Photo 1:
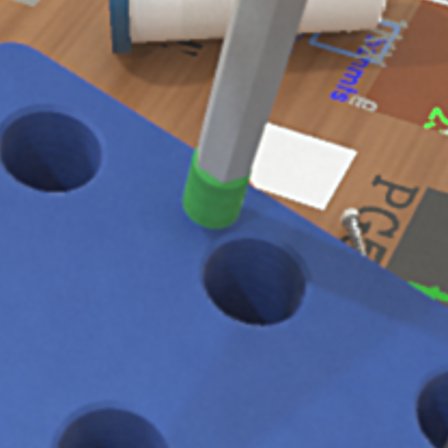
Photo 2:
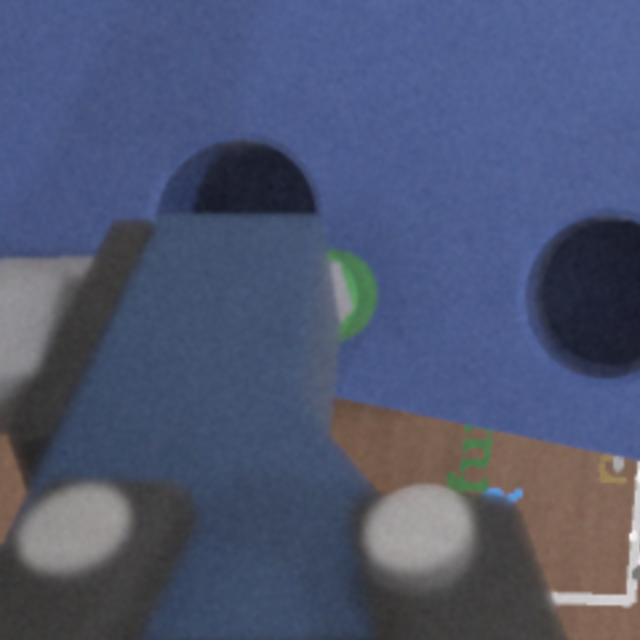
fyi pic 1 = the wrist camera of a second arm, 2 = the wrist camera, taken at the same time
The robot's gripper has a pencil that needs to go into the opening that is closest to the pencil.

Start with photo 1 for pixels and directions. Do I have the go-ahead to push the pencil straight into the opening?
No. Move the pencil 10.7 mm to the right and 9.5 mm nearer to the camera. Then push it straight in.
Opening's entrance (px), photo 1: [256, 278]
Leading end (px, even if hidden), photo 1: [210, 208]
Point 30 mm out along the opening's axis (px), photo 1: [303, 142]
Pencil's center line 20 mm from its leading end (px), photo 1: [236, 116]
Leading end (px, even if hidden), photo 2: [334, 295]
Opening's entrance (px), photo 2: [233, 219]
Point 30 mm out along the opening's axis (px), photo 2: [135, 211]
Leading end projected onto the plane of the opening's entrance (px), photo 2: [337, 294]
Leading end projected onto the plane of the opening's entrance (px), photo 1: [208, 215]

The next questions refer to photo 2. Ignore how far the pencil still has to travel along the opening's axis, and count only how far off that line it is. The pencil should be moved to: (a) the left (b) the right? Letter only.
a

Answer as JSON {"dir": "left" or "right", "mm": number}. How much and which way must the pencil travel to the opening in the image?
{"dir": "left", "mm": 11.7}

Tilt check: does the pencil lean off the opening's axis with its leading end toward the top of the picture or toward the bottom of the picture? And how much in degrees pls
0.4° up

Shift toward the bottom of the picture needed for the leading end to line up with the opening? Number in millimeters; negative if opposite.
-8.1

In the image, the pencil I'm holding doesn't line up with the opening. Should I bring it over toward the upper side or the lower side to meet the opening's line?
upper
